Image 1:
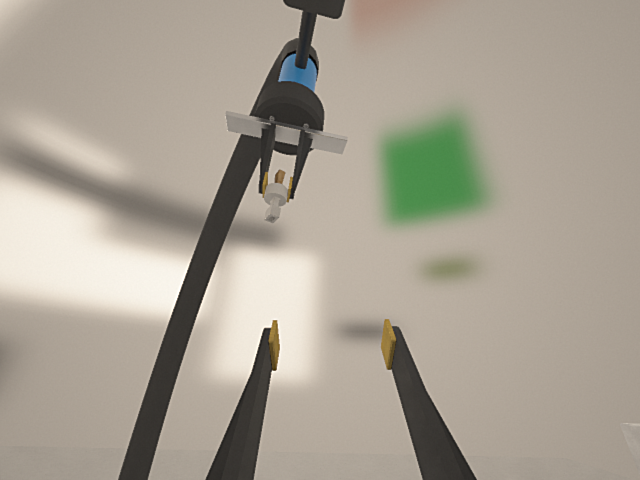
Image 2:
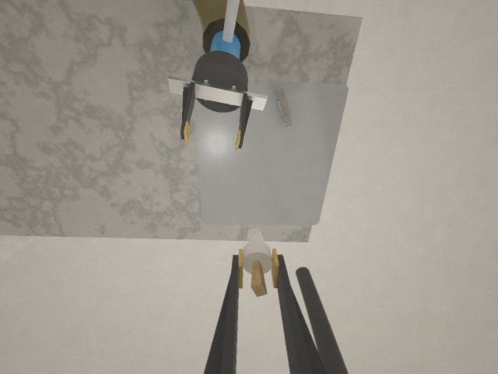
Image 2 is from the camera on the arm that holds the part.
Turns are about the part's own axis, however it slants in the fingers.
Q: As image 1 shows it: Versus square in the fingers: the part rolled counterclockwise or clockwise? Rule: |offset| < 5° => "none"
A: clockwise

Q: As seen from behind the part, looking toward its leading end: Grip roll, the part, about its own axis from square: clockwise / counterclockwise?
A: counterclockwise

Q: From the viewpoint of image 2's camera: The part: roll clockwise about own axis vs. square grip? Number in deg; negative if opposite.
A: -23

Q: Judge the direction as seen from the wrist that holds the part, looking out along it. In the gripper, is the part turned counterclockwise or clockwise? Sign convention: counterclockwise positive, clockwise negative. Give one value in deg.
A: 23
